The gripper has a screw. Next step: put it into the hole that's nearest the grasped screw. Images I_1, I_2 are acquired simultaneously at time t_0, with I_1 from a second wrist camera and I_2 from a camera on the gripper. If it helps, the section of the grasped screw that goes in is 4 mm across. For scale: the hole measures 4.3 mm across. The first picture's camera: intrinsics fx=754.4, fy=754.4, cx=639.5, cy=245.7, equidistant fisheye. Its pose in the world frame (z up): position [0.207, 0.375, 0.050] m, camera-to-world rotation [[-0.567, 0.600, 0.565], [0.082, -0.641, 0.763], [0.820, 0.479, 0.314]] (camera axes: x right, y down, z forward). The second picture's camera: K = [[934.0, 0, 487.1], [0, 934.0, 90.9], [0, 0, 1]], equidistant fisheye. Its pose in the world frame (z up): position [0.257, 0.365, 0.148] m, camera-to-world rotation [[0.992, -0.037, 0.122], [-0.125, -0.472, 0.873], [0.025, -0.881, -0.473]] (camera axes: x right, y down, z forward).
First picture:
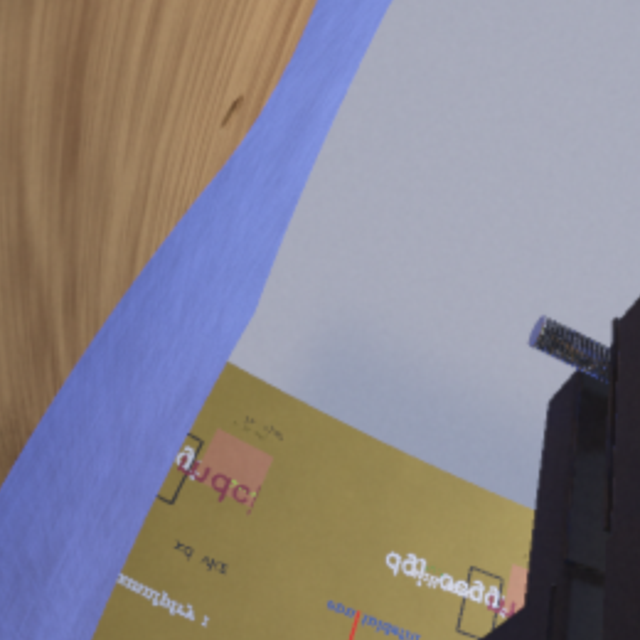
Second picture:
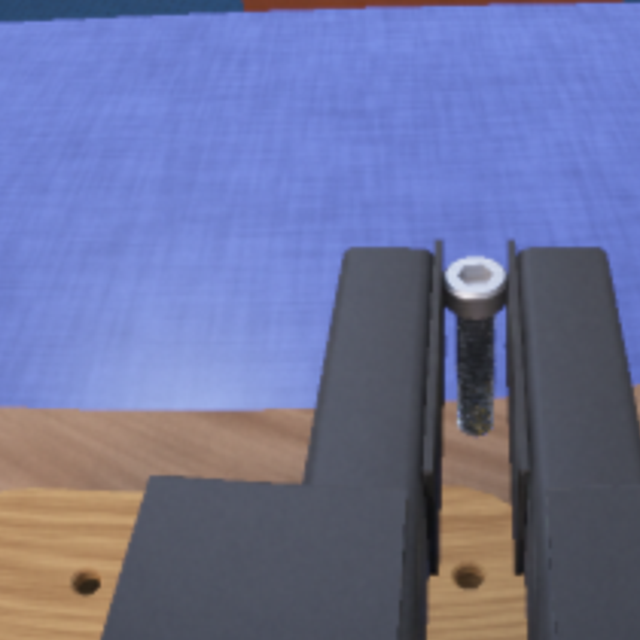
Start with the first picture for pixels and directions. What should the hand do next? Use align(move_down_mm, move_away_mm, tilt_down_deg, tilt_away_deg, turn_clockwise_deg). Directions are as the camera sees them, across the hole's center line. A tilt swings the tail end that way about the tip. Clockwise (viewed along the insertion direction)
align(-4.2, 5.0, 1, 0, 0)
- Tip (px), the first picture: [536, 330]
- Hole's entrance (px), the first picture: [231, 115]
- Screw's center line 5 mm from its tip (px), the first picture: [575, 349]
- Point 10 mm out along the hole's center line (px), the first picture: [304, 158]
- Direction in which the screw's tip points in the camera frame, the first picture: [-0.83, -0.46, -0.32]
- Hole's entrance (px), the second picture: [469, 576]
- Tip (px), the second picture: [475, 424]
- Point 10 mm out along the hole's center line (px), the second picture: [470, 538]
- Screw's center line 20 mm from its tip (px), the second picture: [475, 281]
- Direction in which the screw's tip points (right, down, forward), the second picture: [0.00, 0.89, 0.46]
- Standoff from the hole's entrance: 41.6 mm
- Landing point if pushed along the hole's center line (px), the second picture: [470, 614]
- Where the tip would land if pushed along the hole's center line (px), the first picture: [203, 143]
